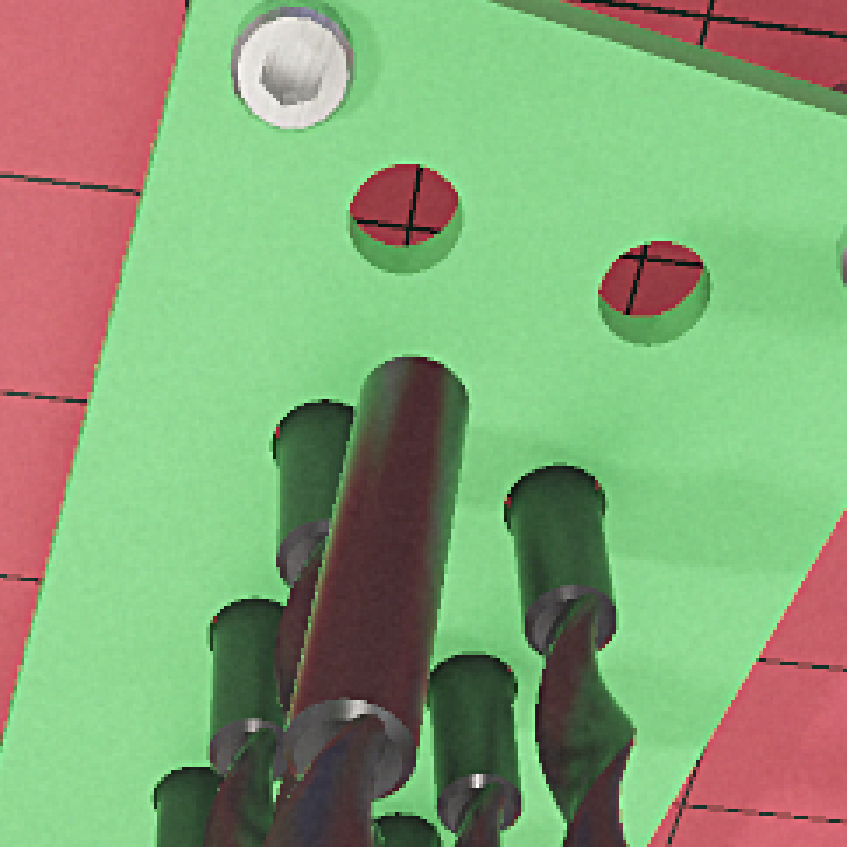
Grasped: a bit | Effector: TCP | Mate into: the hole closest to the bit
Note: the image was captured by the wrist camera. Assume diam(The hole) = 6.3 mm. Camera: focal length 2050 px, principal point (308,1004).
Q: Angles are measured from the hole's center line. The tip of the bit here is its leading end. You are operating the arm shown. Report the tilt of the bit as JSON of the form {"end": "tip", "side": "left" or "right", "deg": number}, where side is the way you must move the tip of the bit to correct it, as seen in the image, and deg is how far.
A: {"end": "tip", "side": "left", "deg": 7.6}
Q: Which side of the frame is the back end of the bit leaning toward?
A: Left
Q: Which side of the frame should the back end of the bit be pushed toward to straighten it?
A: Right
